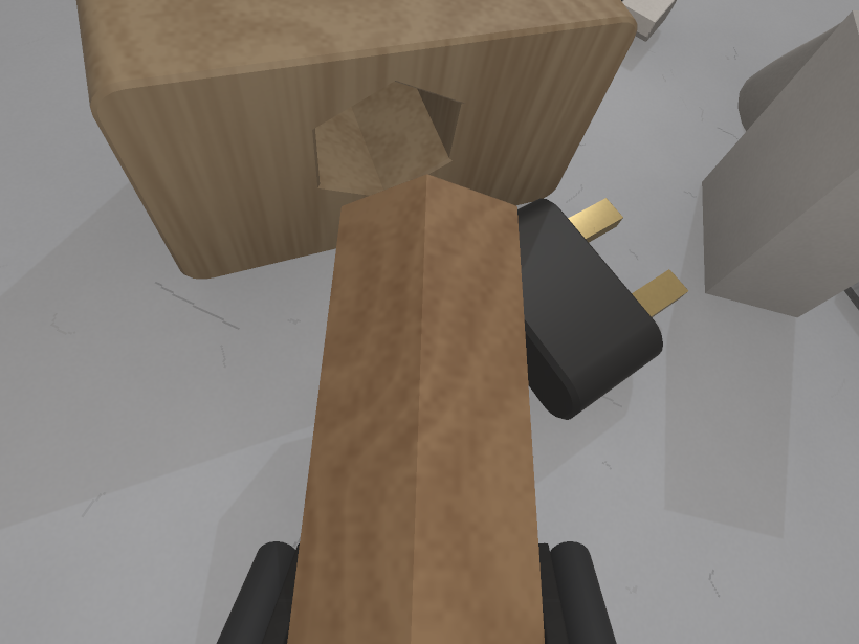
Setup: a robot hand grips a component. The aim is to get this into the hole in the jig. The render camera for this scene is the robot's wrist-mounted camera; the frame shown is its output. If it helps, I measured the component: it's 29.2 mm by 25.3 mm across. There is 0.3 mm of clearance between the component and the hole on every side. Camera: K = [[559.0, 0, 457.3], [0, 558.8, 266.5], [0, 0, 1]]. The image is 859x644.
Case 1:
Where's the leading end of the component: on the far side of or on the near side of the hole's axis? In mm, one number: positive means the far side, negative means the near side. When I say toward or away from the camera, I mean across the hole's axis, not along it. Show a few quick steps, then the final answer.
Tip at (431, 229), hole at (390, 147)
Gap along the axis ≈ 21.6 mm
Pushed straight in, it lands at (388, 126)
Its miss has a component of 19.3 px to the near side
Scale that way ≈ 3.65 px/mm
Offset = 19.3 / 3.65 = 5.3 mm
Answer: -5.3

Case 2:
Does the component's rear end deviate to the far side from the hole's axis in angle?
No

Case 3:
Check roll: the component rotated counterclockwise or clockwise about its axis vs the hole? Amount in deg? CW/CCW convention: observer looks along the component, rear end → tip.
9° counterclockwise

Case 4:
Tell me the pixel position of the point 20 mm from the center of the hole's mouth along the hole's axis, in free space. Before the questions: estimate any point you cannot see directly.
(427, 238)

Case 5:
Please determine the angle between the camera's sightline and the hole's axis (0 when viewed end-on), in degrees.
53

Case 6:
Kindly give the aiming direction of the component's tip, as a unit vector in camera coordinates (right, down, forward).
[0.00, -0.87, 0.49]

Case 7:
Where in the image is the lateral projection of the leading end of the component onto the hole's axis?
(430, 246)

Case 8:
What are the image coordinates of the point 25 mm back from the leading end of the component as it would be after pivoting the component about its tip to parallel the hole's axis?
(493, 376)

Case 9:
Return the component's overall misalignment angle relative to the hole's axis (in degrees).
21
